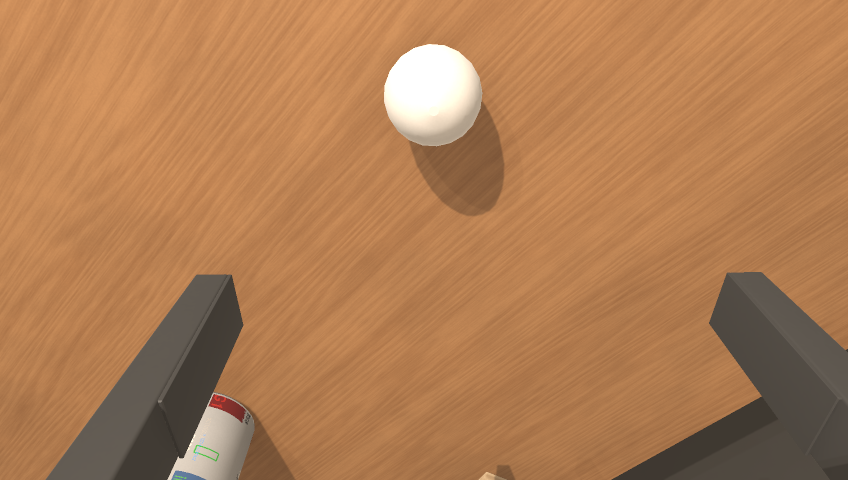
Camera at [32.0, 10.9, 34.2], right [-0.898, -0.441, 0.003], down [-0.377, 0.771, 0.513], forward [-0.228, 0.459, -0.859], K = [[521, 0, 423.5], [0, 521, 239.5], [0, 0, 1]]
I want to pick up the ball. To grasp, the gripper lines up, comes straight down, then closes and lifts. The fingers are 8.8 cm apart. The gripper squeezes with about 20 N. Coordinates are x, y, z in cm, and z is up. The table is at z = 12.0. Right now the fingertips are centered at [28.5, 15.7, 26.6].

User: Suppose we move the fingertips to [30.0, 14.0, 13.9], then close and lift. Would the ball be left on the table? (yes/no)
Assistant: yes

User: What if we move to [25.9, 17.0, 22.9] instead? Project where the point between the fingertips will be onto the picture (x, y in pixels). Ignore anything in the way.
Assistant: [523, 285]

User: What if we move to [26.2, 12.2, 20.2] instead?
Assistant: [594, 92]

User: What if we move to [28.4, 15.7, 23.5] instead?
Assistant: [469, 219]
